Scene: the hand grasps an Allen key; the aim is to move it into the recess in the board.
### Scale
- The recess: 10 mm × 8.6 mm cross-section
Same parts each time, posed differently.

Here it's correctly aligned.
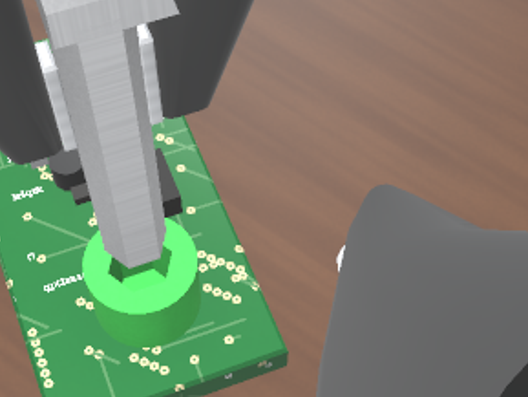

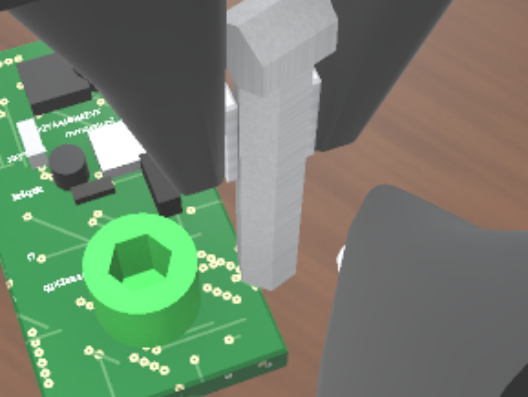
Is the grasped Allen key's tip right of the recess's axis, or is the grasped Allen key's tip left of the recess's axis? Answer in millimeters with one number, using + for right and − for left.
+18.5
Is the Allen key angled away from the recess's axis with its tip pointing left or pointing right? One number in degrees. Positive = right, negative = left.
0
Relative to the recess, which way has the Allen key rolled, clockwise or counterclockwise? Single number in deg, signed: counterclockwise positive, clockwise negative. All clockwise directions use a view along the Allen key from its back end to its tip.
+18
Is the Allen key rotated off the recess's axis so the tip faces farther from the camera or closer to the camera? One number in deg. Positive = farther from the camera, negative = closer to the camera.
0
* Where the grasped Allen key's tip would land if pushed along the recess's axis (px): (266, 266)

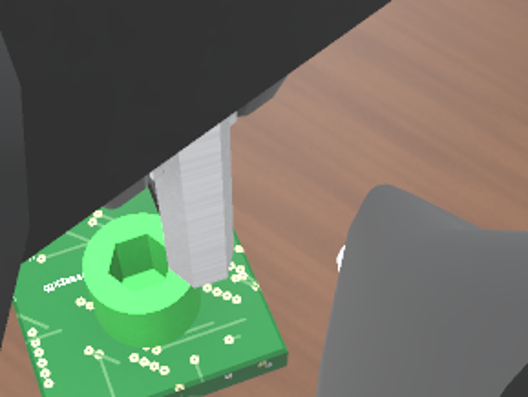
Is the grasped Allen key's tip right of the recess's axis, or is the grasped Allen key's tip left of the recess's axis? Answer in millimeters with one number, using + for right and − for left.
+8.6
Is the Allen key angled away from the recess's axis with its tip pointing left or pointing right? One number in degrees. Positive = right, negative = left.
0
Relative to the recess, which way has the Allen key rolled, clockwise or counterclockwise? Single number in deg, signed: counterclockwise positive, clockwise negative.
-2
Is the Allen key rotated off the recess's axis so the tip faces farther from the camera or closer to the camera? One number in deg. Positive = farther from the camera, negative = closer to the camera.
0
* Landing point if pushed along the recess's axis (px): (204, 298)
